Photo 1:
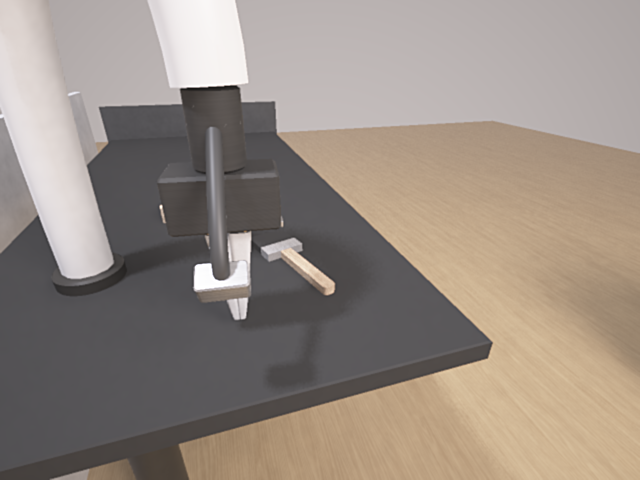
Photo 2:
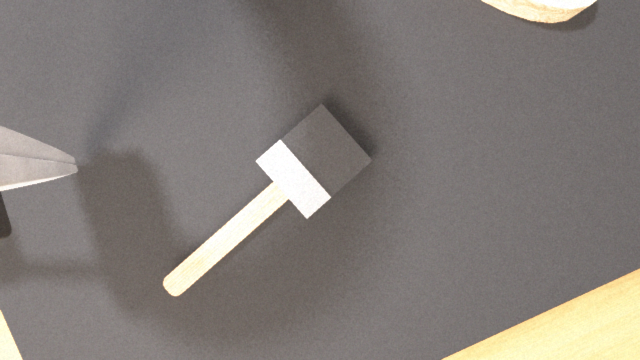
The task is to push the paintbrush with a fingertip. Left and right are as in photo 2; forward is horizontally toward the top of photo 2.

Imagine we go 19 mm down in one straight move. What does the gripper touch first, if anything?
The table
